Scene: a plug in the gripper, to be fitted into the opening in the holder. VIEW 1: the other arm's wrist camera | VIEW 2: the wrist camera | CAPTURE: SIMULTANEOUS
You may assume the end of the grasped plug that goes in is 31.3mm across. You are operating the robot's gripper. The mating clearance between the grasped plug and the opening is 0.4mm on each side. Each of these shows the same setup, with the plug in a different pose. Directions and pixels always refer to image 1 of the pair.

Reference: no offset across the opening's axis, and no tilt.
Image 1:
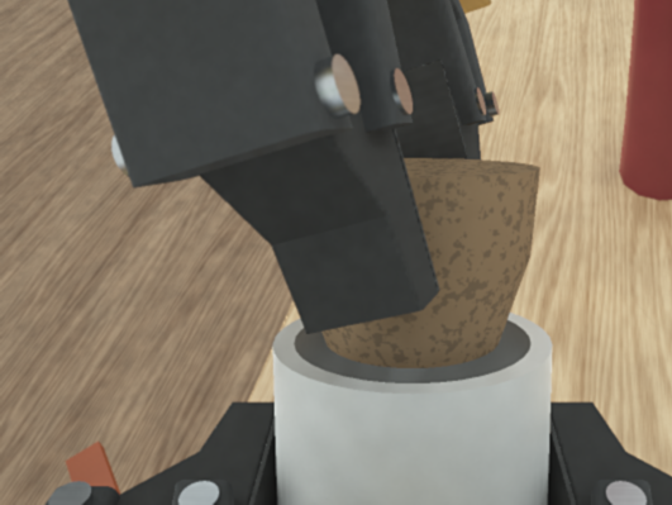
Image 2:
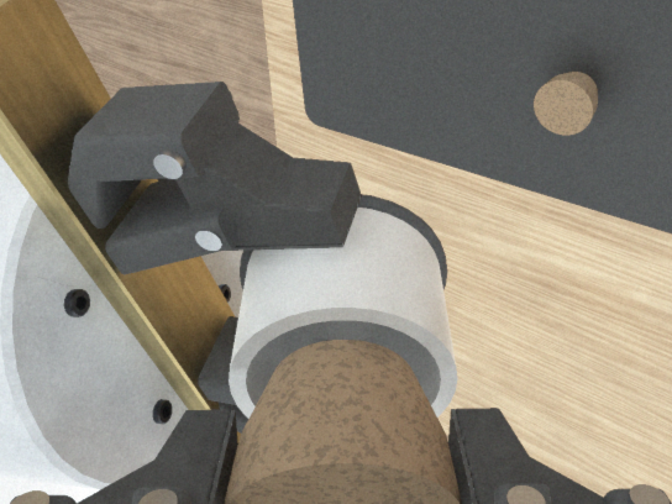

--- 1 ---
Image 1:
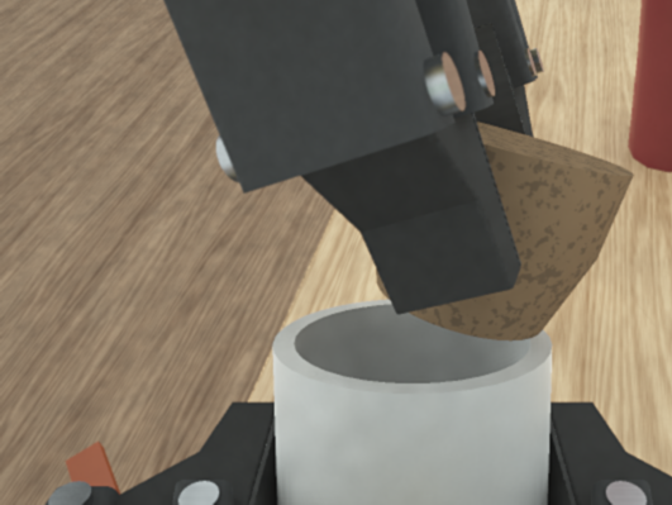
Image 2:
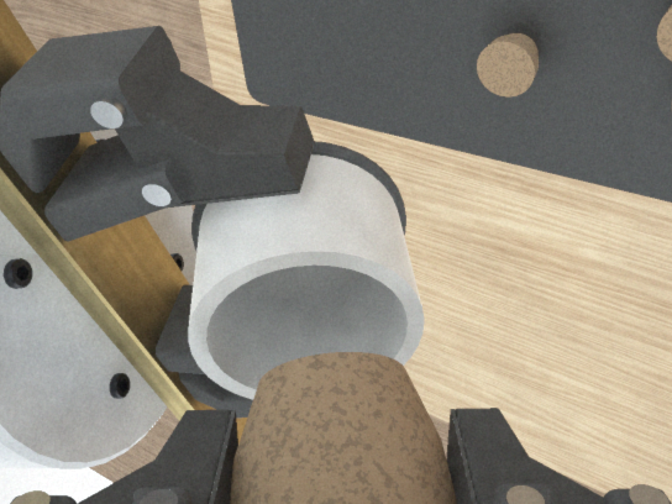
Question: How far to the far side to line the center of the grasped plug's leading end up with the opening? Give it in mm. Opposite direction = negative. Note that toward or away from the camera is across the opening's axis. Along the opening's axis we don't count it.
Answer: -1.9
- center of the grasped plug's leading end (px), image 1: (459, 299)
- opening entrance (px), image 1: (412, 336)
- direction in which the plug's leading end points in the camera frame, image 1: [-0.25, 0.94, 0.22]

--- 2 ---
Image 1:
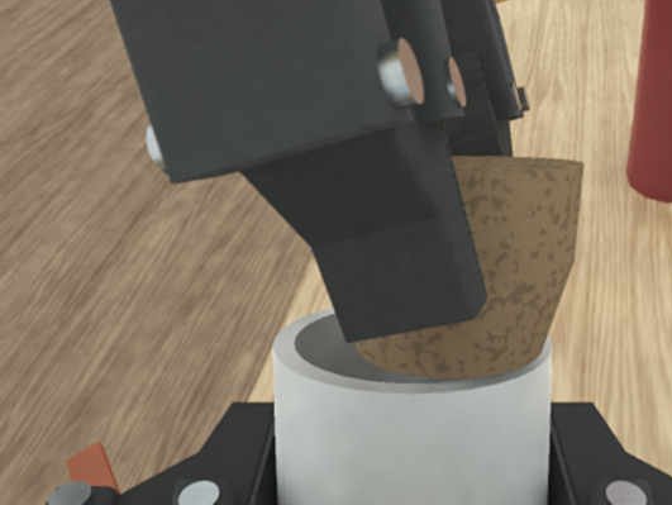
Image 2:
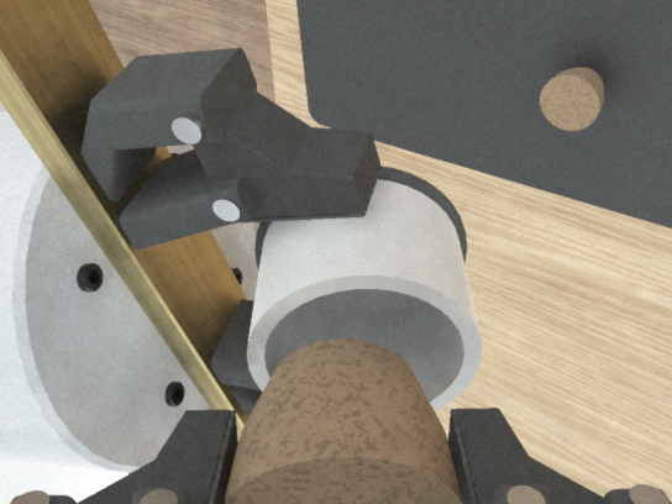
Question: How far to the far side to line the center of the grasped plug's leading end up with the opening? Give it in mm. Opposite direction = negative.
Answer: 4.8
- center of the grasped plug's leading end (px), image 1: (449, 342)
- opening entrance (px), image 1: (412, 336)
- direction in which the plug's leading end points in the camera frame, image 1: [0.02, 0.99, 0.13]

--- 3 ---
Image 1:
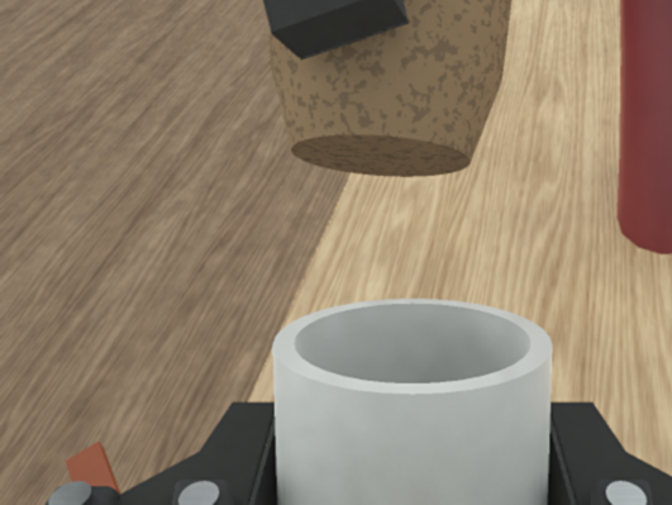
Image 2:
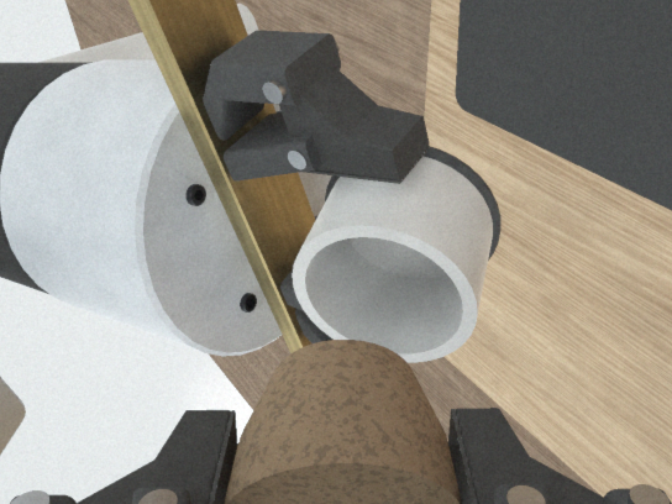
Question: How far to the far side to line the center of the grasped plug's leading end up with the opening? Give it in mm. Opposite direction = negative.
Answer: -0.9
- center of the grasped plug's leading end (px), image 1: (381, 158)
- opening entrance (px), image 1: (412, 336)
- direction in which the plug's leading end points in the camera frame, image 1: [-0.06, 0.99, -0.15]

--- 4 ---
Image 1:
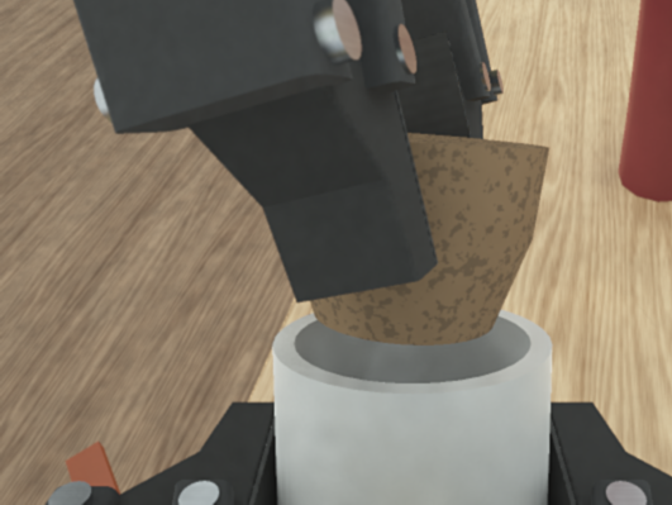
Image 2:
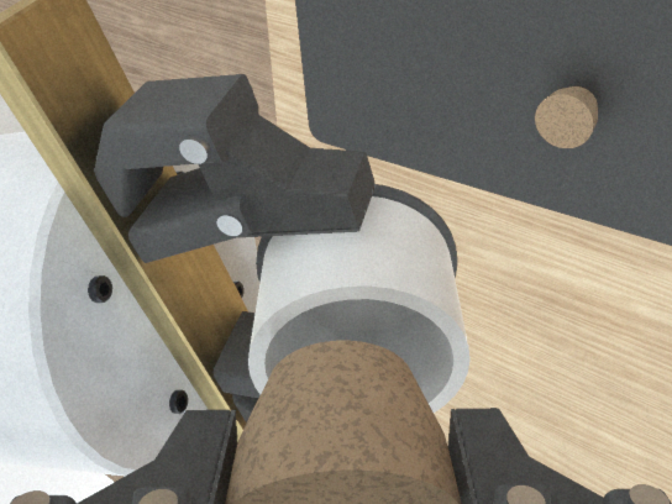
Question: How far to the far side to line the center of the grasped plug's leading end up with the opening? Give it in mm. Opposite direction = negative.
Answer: 2.9
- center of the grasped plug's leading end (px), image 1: (403, 313)
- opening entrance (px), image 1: (412, 336)
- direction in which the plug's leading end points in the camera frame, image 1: [-0.07, 0.99, 0.14]
